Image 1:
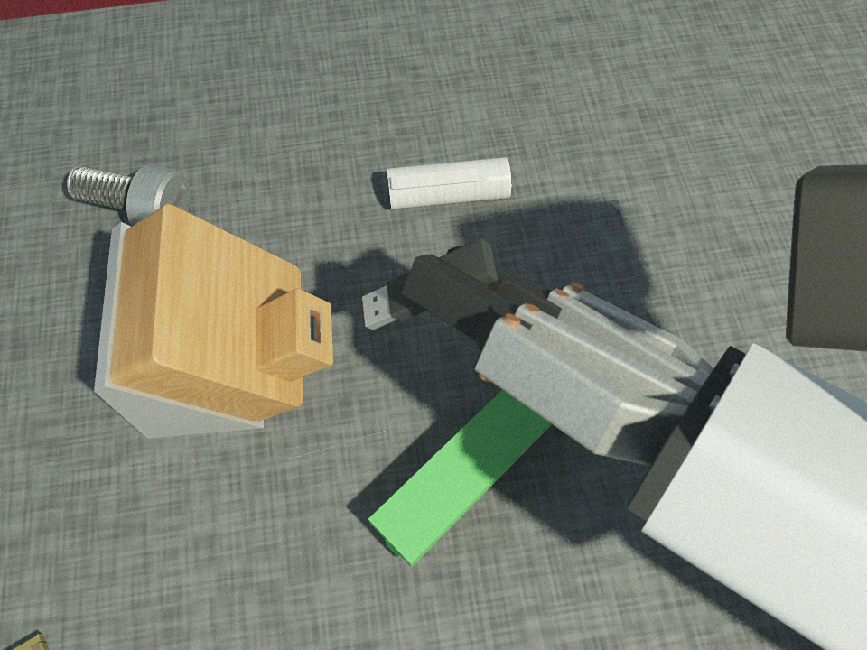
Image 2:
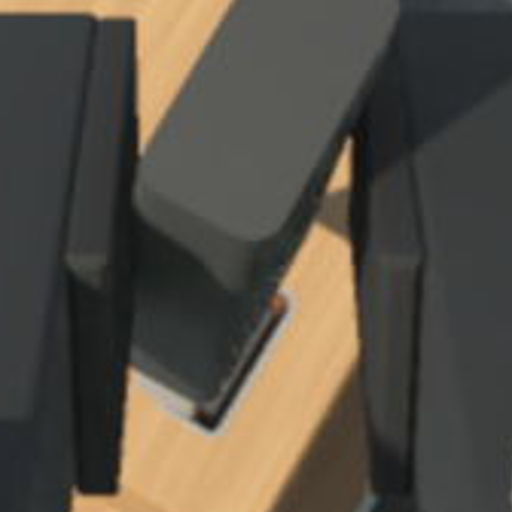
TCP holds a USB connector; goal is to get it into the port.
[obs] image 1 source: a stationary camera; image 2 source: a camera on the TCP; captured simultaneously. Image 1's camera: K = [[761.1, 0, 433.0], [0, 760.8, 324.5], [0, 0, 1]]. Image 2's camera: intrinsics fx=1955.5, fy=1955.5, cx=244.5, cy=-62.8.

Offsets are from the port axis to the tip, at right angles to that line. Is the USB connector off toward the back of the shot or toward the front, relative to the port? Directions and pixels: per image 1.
Toward the front
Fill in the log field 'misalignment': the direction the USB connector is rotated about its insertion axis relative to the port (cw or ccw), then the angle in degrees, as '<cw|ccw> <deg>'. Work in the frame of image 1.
ccw 2
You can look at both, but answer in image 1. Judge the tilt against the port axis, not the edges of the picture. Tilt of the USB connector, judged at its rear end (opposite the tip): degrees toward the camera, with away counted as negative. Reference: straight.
-3°
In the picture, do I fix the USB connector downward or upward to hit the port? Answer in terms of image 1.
Fix it upward in the picture.
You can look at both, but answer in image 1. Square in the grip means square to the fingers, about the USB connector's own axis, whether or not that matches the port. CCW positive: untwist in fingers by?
+29°
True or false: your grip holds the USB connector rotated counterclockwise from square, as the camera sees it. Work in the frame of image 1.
False
